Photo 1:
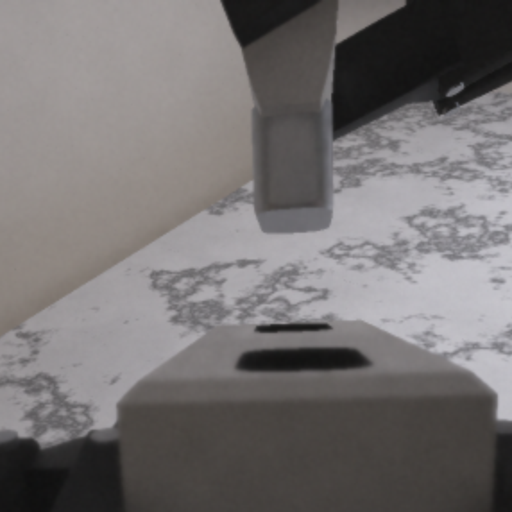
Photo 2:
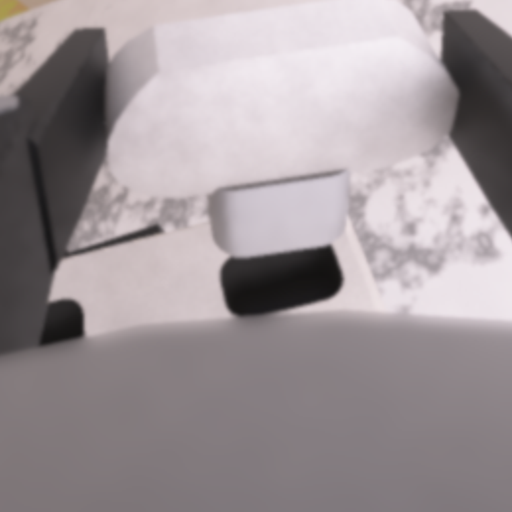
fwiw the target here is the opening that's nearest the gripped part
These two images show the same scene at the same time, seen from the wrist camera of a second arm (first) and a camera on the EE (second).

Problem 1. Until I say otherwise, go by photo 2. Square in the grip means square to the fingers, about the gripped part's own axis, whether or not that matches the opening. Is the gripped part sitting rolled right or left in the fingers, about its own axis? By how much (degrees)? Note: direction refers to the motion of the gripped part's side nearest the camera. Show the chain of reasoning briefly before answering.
Across its tip, its midline runs from (214,227) to (338,209)
Square in the fingers, that would run from (213,219) to (340,217)
So it's rolled about 9° right
So: 9 degrees right

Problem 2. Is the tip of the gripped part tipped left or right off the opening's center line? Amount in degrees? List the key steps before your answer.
Tip at (276,218)
30 mm back along its center line: (273,115)
If it were straight, that would be at (254,120)
The difference has a component of 19.8 px right
At about 5.7 px/mm, that's 19.8 / 5.7 = 3.5 mm
Its back end leans asin(3.5 / 30) = 7° that way, so its tip points left
So: 7 degrees left

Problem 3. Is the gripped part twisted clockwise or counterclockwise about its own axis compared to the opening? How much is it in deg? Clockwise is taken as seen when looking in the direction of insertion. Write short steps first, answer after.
Across its tip, its midline runs from (214,227) to (338,209)
Matched to the opening, that would run from (214,230) to (337,206)
So it's rolled about 3° clockwise
So: 3 degrees clockwise
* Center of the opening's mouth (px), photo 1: (292,327)
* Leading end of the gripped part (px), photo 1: (294,221)
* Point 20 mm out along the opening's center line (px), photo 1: (290,237)
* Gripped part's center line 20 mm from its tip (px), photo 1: (292,129)
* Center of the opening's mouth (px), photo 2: (280,275)
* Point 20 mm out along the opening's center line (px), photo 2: (268,226)
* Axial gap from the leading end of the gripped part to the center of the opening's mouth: 23.4 mm
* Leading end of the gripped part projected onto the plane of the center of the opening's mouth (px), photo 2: (289,277)
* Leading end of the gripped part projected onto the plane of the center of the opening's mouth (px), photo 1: (296,326)

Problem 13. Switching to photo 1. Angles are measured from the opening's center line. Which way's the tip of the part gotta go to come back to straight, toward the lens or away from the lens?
Away

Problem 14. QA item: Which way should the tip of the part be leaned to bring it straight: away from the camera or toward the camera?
The tip should be leaned 7° away from the camera.
